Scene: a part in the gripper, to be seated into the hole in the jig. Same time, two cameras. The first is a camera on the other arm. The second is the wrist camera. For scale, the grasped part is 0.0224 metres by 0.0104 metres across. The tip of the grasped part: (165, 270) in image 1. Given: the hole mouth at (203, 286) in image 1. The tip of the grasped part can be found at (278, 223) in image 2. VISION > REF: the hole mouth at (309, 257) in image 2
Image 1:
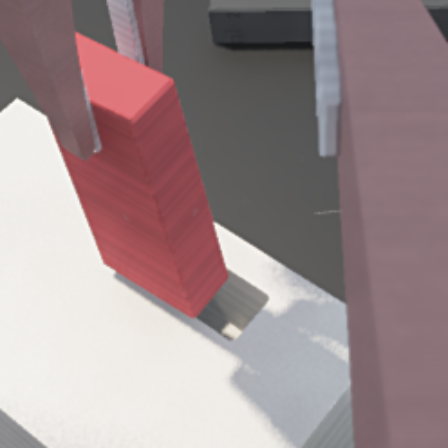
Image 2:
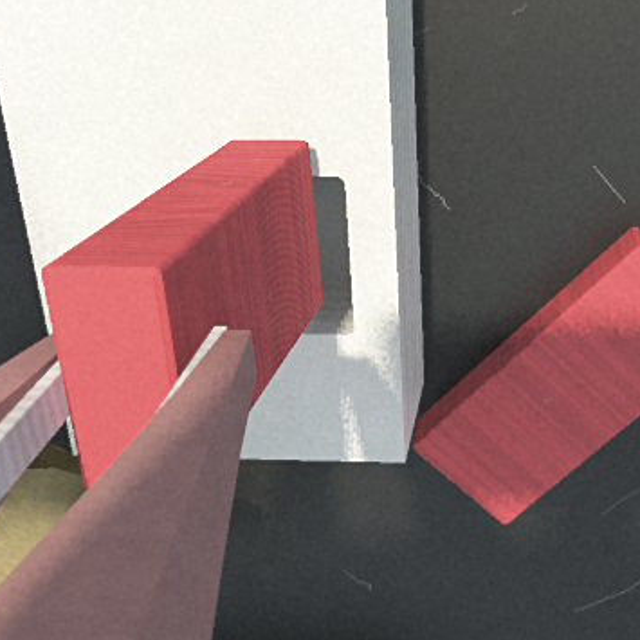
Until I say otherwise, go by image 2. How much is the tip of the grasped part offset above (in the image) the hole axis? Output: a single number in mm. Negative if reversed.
+6
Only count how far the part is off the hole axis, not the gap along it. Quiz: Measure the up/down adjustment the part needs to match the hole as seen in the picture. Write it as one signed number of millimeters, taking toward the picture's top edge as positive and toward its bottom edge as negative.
-6 mm
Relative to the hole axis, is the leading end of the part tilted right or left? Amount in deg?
Right, 2°
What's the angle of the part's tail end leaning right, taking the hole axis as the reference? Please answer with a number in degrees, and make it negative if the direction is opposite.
-2
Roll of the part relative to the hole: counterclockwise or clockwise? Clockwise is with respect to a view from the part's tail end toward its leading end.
Counterclockwise
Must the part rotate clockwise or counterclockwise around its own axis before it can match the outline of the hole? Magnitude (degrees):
Clockwise, 2°
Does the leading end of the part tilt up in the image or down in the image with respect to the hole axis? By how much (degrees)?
Down, 3°
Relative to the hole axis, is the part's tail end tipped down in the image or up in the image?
Up
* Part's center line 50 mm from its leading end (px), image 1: (102, 82)
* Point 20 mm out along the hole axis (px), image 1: (189, 218)
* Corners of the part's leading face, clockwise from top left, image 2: (234, 143), (305, 143), (320, 299), (253, 298)
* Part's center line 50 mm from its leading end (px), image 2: (127, 380)
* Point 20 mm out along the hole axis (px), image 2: (275, 317)
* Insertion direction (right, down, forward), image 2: [0.00, -0.45, 0.89]
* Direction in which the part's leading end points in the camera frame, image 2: [0.04, -0.41, 0.91]
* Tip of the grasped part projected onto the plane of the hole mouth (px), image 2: (284, 215)
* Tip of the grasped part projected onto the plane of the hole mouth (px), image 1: (168, 281)
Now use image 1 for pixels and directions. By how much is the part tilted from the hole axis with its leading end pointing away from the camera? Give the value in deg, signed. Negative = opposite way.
-1
